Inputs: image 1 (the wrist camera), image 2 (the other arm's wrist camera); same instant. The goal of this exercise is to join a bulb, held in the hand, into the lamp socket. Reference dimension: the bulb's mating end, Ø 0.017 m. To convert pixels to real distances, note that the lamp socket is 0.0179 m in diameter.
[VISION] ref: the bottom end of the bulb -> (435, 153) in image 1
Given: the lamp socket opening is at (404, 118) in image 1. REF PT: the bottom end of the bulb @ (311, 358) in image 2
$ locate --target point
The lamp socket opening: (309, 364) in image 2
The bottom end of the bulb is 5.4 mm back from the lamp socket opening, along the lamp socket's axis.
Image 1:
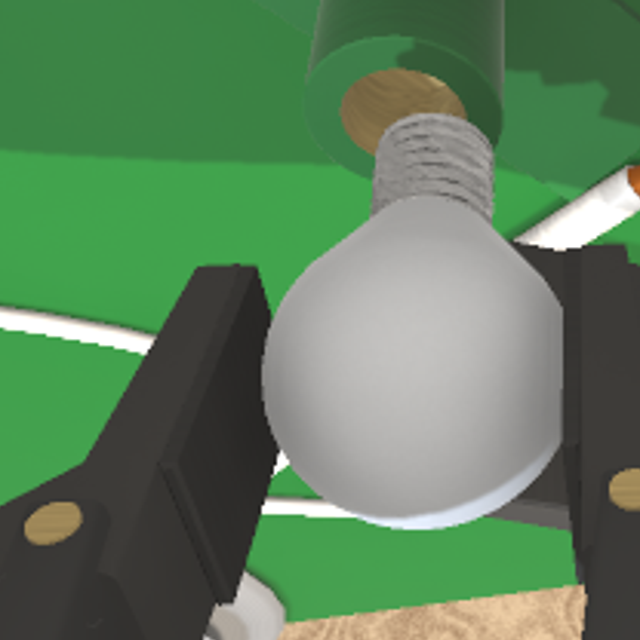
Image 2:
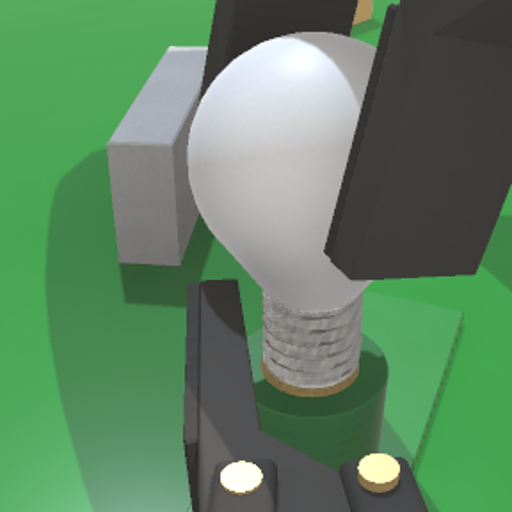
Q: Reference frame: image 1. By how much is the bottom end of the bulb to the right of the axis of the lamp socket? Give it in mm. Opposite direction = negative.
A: 4.9
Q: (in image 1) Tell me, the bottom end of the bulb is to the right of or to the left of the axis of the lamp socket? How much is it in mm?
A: right, 4.9 mm
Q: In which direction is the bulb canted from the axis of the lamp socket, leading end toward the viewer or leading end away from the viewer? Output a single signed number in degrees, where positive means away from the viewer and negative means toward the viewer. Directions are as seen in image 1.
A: -1.2
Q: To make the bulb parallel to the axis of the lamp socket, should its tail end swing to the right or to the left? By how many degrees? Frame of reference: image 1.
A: left, 0.4°
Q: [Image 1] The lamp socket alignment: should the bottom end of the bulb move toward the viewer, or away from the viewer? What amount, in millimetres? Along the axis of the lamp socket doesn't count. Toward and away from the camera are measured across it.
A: toward, 1.2 mm
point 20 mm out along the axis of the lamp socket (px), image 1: (394, 217)
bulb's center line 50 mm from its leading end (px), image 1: (419, 452)
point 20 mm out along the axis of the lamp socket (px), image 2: (313, 272)
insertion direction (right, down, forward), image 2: [0.00, 0.79, 0.62]
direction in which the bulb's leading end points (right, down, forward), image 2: [0.02, 0.78, 0.63]
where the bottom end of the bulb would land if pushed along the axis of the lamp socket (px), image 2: (310, 382)
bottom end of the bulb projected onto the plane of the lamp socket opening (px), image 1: (437, 128)
